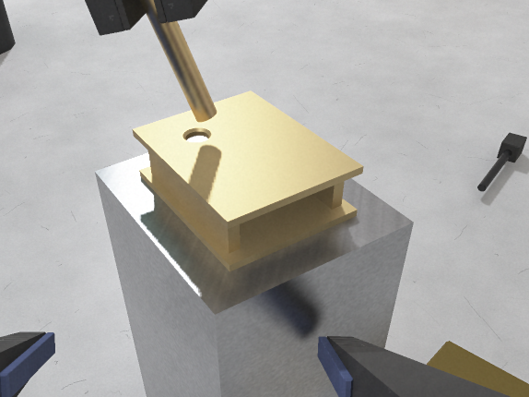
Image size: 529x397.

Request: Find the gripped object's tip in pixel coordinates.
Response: [206, 115]

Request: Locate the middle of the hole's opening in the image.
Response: [197, 134]

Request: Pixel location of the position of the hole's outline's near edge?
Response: [197, 140]

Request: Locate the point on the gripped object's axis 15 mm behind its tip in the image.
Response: [180, 57]

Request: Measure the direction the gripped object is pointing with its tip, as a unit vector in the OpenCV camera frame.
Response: [0.39, 0.69, 0.61]

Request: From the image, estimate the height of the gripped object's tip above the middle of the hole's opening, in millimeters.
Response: 5.2 mm

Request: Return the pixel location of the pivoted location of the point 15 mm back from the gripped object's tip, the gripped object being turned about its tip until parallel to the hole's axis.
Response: [202, 53]

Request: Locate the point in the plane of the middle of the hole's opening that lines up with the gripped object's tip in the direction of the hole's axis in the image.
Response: [208, 135]

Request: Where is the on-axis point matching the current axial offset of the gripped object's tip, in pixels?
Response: [195, 115]

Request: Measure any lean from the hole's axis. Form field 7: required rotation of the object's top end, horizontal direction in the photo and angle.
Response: Right, 20°

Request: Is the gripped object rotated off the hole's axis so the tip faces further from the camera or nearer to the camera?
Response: nearer

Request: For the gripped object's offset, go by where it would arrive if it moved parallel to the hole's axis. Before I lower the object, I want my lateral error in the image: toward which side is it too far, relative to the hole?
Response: The right.

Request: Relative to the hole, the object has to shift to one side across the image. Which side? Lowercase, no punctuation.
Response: left

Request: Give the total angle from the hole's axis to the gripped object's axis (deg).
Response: 20°
